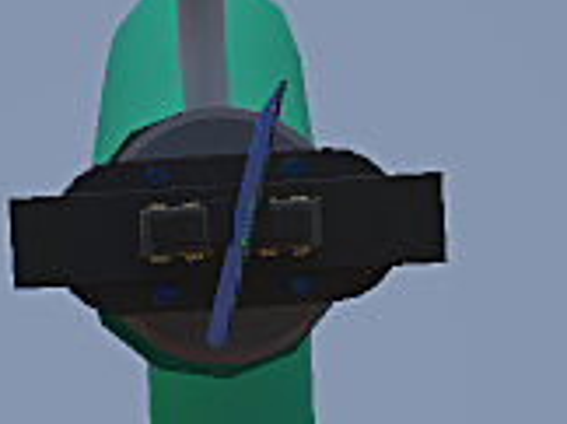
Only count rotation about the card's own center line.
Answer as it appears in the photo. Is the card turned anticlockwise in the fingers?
no
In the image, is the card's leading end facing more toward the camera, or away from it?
toward
